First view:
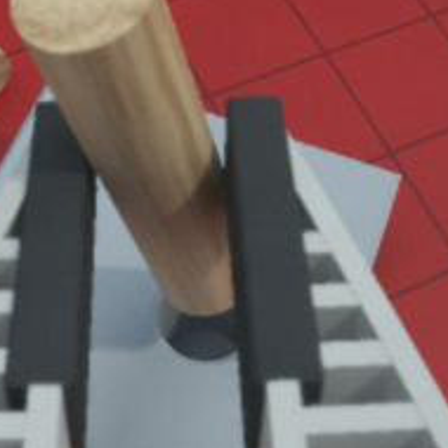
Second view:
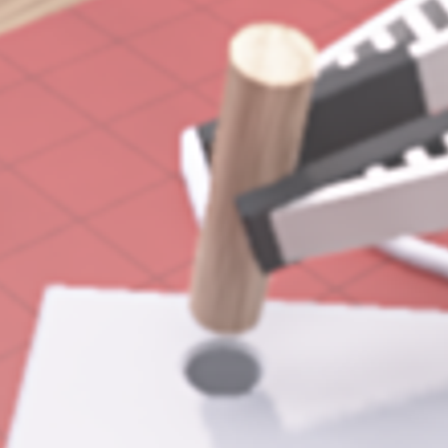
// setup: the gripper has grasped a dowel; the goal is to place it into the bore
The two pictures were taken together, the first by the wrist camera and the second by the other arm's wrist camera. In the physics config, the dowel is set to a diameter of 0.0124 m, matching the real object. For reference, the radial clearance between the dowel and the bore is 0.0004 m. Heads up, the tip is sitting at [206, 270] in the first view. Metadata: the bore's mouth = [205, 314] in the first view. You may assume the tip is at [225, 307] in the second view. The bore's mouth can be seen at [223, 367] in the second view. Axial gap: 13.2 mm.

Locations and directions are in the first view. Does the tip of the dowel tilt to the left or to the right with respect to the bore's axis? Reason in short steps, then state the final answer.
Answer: Tip at [206, 270]
50 mm back along its center line: [100, 33]
If it were straight, that would be at [220, 3]
The difference has a component of 117.3 px to the left
At about 11.62 px/mm, that's 117.3 / 11.62 = 10.1 mm
Its top leans asin(10.1 / 50) = 12° that way, so its tip points to the right
So: right
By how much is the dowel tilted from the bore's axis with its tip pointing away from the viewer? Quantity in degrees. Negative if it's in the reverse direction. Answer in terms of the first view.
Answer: +4
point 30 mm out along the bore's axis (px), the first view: [213, 201]
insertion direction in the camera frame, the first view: [0.06, 0.53, 0.84]
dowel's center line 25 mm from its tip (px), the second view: [245, 202]
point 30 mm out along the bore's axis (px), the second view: [227, 222]
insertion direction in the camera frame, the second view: [-0.05, 0.80, 0.60]
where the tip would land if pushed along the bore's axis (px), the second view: [224, 368]
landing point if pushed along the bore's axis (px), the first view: [203, 314]
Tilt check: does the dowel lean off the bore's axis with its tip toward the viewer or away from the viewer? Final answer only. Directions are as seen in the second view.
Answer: away
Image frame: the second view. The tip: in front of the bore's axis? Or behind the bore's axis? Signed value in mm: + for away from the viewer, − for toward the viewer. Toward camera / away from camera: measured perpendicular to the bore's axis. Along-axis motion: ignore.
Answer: -0.3
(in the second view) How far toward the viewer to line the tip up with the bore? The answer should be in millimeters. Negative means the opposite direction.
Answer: -0.3
